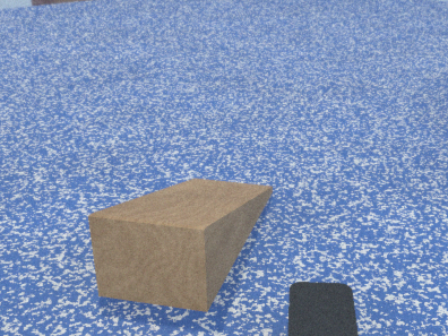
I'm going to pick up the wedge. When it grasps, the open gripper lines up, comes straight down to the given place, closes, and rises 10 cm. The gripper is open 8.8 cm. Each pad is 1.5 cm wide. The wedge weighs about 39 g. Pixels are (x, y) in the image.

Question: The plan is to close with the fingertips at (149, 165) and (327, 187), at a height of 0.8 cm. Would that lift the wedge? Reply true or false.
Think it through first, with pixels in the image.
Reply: Way in: clear.
Between the pads: nothing. They close 0.2 cm short of it.
Answer: false
